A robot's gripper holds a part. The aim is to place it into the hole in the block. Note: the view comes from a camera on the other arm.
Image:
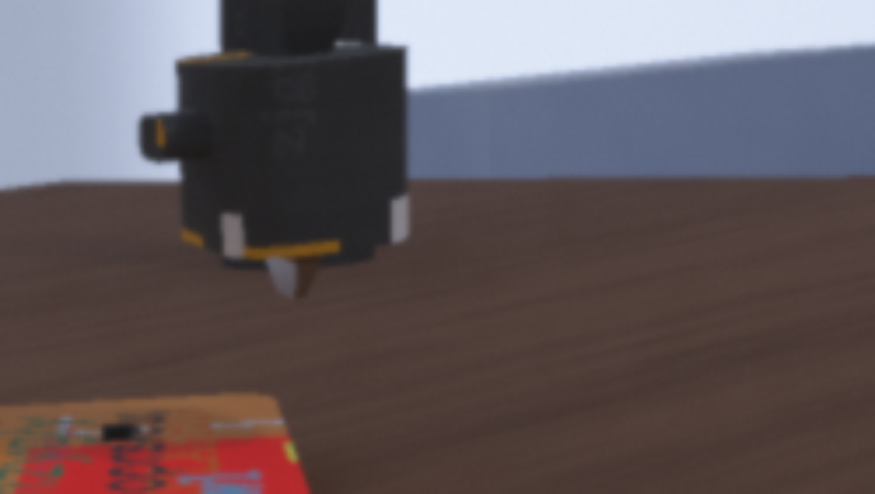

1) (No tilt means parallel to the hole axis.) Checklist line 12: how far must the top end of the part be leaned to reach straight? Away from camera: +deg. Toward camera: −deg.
4.5°

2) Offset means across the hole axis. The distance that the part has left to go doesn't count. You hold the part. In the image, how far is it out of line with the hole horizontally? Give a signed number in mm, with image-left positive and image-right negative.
-26.6 mm

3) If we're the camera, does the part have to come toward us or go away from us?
away from us

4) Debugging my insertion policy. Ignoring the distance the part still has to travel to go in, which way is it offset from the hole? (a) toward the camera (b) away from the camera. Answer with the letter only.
a

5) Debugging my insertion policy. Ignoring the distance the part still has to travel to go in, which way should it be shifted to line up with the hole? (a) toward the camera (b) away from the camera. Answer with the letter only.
b
